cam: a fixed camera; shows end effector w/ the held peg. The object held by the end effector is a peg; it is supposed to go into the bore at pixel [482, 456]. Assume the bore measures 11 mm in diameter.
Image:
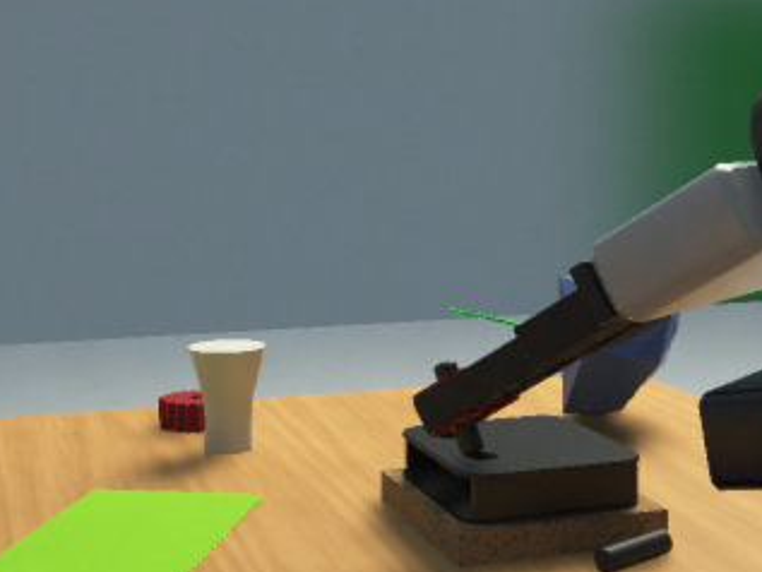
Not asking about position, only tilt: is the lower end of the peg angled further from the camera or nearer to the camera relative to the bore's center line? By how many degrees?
12° nearer
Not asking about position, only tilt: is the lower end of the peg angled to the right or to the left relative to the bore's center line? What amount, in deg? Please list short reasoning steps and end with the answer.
Lower end at [473, 453]
30 mm back along its center line: [446, 369]
If it were straight, that would be at [473, 366]
The difference has a component of 27.1 px to the left
At about 2.94 px/mm, that's 27.1 / 2.94 = 9.2 mm
Its tail end leans asin(9.2 / 30) = 18° that way, so its lower end points to the right
=> 18° right
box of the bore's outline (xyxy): [467, 452, 498, 459]
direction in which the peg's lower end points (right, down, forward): [0.31, 0.94, -0.13]
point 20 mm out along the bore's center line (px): [482, 399]
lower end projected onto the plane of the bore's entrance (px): [473, 464]
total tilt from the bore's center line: 22°
